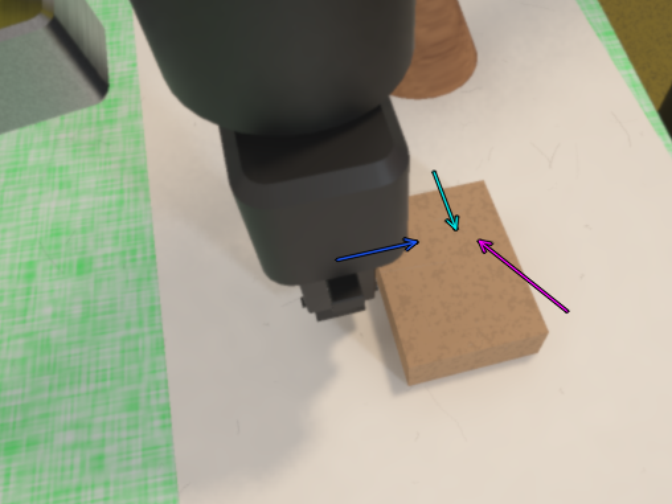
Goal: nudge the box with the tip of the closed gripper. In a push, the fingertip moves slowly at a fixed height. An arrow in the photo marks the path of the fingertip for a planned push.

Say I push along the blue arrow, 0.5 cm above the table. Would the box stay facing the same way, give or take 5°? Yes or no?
No
